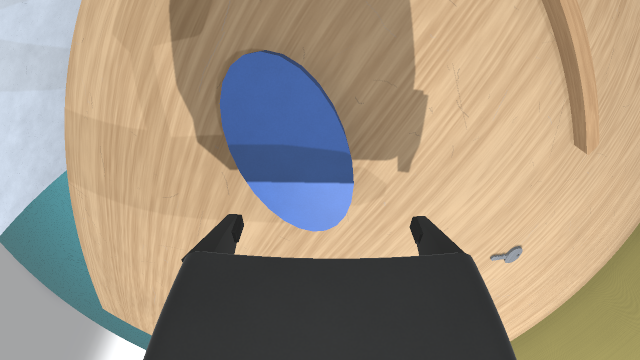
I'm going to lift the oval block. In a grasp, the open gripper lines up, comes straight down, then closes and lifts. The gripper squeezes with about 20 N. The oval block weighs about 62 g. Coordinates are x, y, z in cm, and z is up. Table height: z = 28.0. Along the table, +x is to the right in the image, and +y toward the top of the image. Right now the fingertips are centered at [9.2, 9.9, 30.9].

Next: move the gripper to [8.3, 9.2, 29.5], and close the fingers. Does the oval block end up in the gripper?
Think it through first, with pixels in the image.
Open fingertips: [237, 212] and [388, 214]
Their height above the table: 1.5 cm
Way in: clear.
Between the pads: nothing. They close 0.2 cm short of it.
Answer: No
